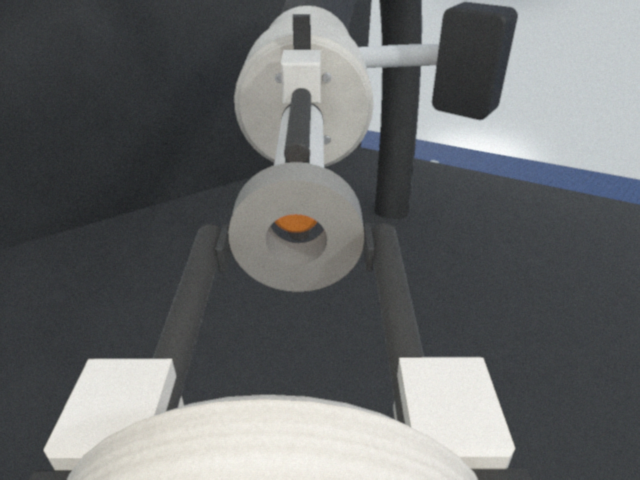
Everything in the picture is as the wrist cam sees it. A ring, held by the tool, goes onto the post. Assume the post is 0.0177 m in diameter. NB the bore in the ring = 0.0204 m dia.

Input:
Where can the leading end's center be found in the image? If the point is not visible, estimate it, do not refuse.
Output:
(297, 219)
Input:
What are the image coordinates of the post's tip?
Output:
(295, 215)
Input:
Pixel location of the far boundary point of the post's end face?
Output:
(294, 231)
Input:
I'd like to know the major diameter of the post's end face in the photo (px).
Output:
38 px
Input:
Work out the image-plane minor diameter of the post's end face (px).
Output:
32 px
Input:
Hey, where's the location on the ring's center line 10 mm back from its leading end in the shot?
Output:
(296, 235)
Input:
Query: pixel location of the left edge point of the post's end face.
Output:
(276, 214)
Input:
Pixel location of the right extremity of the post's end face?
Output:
(314, 216)
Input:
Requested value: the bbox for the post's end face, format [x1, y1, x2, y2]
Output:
[276, 199, 314, 231]
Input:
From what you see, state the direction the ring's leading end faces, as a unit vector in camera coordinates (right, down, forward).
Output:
[0.00, -0.57, 0.82]
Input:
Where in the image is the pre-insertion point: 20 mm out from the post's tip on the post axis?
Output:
(293, 248)
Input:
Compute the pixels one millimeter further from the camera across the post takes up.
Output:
2.4
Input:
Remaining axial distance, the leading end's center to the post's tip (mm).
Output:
3.5 mm
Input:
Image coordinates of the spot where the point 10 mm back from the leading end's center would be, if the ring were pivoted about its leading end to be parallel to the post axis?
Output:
(296, 235)
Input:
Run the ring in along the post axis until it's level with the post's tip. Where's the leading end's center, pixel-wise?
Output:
(298, 214)
